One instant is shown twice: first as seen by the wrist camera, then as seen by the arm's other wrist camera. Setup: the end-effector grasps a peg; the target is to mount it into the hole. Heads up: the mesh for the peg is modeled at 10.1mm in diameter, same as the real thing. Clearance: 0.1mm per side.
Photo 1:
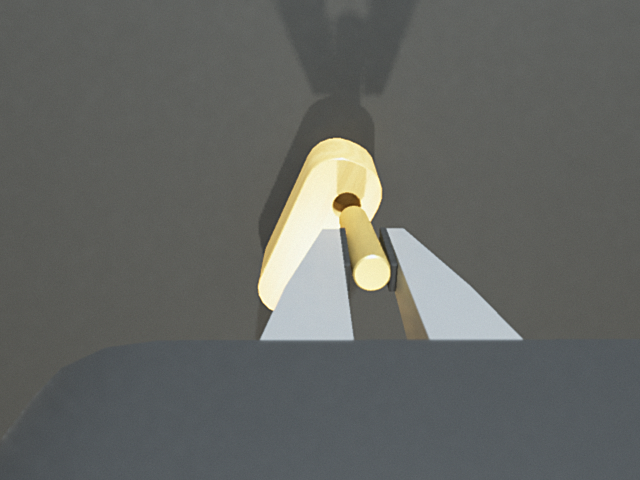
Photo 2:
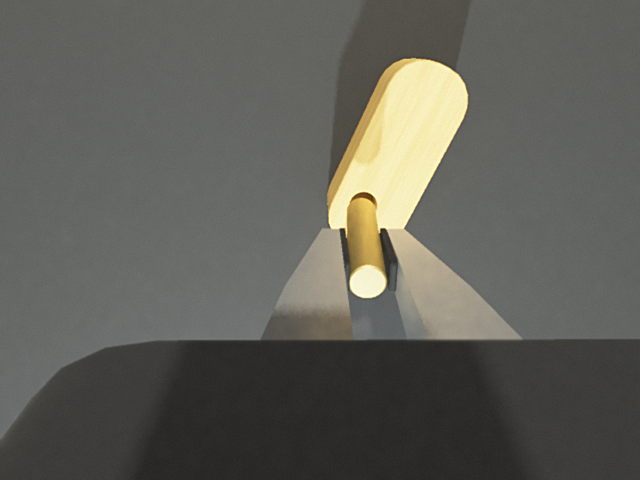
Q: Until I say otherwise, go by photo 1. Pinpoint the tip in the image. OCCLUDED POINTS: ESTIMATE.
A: (353, 219)
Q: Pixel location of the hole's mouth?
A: (346, 206)
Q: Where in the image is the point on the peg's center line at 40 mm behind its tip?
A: (369, 265)
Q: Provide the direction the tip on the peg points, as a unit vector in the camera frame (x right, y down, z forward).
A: [-0.05, -0.35, 0.94]
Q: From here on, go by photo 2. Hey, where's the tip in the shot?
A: (360, 211)
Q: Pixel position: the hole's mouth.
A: (363, 205)
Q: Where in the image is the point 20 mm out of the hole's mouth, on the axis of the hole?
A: (368, 223)
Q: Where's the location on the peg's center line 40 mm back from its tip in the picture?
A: (366, 271)
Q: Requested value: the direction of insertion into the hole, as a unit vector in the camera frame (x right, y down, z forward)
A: [-0.01, -0.36, 0.93]
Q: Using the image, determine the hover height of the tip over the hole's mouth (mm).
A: 9.6 mm
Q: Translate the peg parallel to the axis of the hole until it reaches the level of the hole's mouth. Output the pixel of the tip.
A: (358, 203)
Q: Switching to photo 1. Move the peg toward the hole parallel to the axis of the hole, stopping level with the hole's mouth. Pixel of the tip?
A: (351, 208)
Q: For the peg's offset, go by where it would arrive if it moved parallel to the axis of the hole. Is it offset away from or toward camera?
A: Away
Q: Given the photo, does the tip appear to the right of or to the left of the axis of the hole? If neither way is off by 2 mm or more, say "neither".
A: neither
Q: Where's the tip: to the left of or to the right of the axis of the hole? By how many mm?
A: right, 1.6 mm
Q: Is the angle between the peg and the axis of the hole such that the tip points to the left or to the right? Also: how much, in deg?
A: left, 3°
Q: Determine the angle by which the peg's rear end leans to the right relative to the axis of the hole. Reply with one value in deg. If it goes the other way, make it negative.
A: 3
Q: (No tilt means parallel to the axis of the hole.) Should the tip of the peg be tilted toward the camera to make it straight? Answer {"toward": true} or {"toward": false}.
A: {"toward": true}
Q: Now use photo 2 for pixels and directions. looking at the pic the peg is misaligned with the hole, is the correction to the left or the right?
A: to the right
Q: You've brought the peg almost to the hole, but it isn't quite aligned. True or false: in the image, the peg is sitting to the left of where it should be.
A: True
